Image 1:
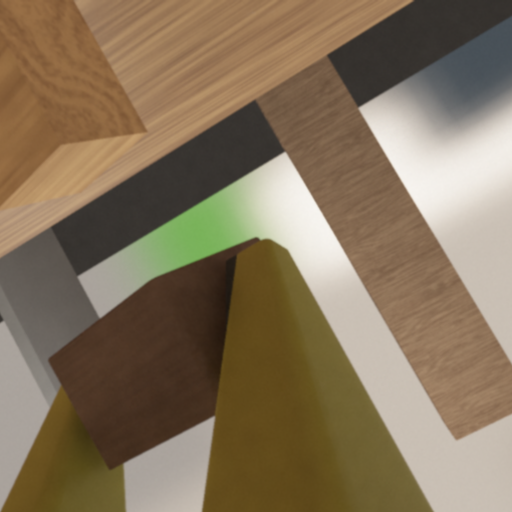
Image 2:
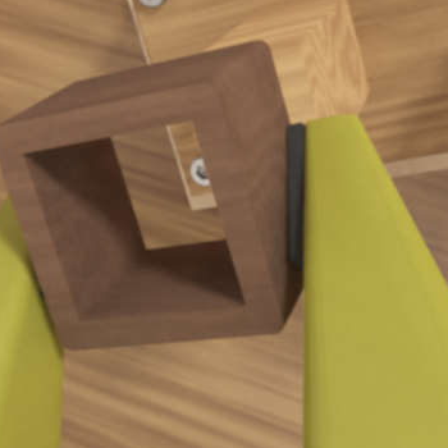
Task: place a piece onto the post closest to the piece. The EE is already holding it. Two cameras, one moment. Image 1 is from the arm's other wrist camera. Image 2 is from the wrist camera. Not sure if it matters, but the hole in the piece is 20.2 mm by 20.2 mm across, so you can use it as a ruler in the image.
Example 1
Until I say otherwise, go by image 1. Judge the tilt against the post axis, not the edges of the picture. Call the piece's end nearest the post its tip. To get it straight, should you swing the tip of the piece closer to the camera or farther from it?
closer
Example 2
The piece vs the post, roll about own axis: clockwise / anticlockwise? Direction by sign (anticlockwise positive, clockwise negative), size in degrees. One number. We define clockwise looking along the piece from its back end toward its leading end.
0.0
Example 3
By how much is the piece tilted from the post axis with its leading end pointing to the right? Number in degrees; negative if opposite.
-1.8
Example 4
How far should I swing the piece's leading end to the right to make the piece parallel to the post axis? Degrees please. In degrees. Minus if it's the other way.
+1.8
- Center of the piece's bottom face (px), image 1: x=154, y=296
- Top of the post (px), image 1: x=72, y=171
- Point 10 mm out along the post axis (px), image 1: x=102, y=226
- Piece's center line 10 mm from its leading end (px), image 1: x=187, y=353
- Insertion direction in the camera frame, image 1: [-0.48, -0.87, 0.10]
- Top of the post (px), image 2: x=252, y=120
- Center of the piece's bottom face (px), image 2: x=194, y=165
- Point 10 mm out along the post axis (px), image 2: x=234, y=141
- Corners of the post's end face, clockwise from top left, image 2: x=176, y=72, x=297, y=44, x=331, y=169, x=211, y=189
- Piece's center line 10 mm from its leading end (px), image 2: x=163, y=196
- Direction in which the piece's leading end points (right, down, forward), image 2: [0.35, -0.30, 0.89]
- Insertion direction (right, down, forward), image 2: [0.31, -0.29, 0.91]
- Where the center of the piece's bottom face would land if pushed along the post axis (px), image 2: x=243, y=112
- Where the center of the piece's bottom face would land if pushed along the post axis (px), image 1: x=82, y=166
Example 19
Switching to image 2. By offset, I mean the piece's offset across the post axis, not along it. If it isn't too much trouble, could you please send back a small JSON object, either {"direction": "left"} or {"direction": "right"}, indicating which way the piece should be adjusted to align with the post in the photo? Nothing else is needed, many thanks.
{"direction": "right"}
